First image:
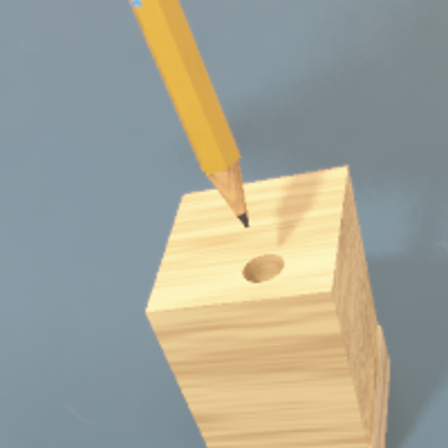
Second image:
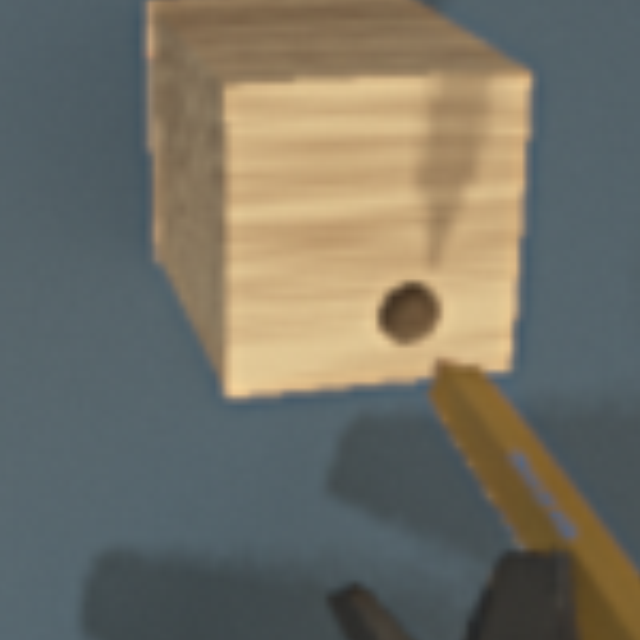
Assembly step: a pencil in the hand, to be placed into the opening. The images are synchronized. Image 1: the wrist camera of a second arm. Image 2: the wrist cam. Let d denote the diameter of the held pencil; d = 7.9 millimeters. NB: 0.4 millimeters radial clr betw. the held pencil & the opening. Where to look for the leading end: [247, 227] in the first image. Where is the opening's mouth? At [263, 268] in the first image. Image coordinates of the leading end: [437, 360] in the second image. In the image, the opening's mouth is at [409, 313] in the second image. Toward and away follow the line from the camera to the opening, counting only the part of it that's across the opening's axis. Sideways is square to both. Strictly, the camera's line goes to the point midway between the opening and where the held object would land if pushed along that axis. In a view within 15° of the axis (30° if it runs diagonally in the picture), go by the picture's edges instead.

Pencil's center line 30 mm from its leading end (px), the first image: [184, 76]
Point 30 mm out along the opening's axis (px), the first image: [223, 137]
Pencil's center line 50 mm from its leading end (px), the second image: [543, 513]
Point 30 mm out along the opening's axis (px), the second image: [495, 420]
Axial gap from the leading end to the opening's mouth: 11.3 mm
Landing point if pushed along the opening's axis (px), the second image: [407, 323]
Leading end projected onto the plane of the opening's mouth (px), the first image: [261, 272]
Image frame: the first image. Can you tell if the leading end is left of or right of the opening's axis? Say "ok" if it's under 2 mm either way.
ok
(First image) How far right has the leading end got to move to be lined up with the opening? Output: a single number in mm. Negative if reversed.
0.6
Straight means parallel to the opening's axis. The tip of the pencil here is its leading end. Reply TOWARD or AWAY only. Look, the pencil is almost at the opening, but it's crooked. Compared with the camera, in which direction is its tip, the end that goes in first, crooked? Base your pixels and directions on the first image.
TOWARD
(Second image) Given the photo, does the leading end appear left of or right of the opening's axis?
Left
